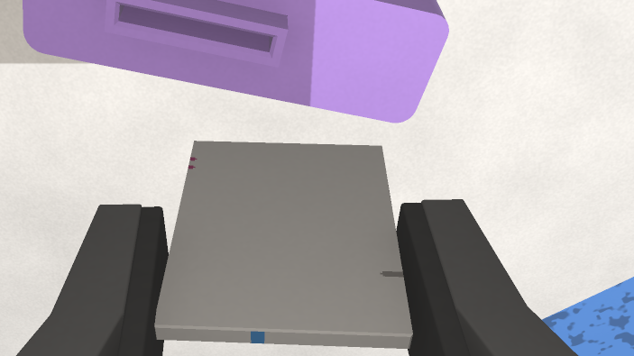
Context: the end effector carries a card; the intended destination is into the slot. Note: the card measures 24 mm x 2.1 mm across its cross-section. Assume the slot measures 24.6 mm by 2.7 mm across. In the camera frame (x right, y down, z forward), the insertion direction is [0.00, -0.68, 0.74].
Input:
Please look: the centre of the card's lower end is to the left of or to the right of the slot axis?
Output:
right

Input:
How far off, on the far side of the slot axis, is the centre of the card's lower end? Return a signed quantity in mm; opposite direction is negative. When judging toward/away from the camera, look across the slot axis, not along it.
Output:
+1

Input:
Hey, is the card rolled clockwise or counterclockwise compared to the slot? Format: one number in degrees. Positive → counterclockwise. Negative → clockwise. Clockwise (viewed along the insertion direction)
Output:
+12

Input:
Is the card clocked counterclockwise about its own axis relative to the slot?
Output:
yes

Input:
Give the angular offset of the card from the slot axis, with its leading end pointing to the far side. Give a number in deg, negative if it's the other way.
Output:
+1

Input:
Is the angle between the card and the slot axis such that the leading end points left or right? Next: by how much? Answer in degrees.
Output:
right, 3°

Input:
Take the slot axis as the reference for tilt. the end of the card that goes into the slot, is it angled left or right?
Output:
right

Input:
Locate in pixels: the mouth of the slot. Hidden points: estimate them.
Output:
(196, 30)

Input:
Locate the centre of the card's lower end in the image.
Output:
(287, 149)

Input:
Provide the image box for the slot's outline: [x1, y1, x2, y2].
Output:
[117, 6, 273, 54]

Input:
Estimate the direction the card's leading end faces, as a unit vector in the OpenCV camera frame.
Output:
[0.05, -0.66, 0.75]

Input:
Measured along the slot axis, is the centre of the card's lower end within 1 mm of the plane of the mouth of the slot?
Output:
no

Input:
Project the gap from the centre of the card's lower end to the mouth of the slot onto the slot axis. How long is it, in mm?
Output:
30 mm

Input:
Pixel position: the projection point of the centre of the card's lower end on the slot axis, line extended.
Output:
(178, 133)
